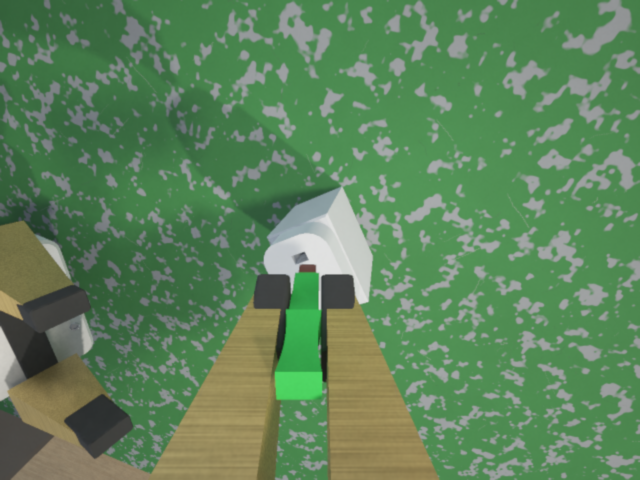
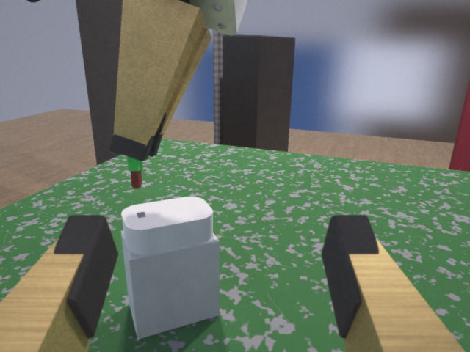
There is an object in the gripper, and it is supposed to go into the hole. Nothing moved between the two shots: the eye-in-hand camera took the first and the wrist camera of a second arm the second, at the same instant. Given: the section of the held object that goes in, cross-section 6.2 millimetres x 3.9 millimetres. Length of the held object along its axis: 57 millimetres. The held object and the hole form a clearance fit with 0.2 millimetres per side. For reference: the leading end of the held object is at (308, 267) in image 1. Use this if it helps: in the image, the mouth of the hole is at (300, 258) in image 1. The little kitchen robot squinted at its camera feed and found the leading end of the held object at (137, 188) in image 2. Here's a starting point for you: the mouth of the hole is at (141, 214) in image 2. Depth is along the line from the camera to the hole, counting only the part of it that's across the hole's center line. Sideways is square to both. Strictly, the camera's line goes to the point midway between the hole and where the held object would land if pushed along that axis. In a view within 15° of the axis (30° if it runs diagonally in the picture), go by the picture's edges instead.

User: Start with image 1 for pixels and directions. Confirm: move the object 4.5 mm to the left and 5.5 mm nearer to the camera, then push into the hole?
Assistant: No. That move goes the wrong way. Tilt the object's back end 8.9° to the left and 7.2° further from the camera, pivoting on its leading end. Twist it 25.0° anticlockwise, as seen from its back end. Shift the object 4.5 mm to the left and 5.5 mm further from the camera. Then push it straight in.
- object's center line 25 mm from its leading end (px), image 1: (305, 303)
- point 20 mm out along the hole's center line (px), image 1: (286, 282)
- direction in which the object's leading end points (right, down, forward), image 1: [0.00, -0.35, 0.94]
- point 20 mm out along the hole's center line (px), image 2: (138, 179)
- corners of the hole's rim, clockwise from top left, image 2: (136, 212), (144, 211), (146, 216), (138, 218)
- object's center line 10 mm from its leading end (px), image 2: (135, 169)
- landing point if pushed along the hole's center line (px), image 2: (139, 209)
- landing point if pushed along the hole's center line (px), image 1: (315, 252)
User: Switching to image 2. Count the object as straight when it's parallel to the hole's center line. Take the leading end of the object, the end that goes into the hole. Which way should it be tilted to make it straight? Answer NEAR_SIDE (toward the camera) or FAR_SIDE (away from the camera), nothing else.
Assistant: FAR_SIDE
